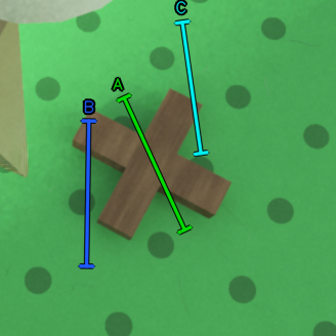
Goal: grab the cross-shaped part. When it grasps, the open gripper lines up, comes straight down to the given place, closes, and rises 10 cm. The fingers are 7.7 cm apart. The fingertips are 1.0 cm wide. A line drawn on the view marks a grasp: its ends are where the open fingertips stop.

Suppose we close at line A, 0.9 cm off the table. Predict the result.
It's held firmly, and lifts cleanly.
